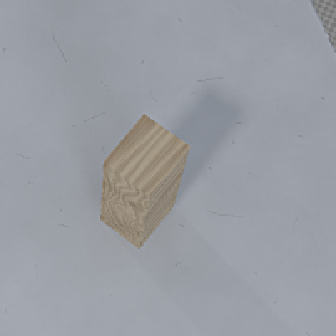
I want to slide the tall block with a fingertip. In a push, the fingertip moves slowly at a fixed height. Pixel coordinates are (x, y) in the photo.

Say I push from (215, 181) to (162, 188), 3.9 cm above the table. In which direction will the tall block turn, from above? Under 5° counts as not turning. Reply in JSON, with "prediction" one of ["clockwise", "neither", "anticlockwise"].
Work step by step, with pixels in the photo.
In the photo, it goes mostly left.
The center of mass is at (141, 186). Projected to the push's height, it's at (140, 191).
The push's line passes through the center of mass.
Pushing left, through the center of mass, slides it with almost no turn.
Answer: {"prediction": "neither"}
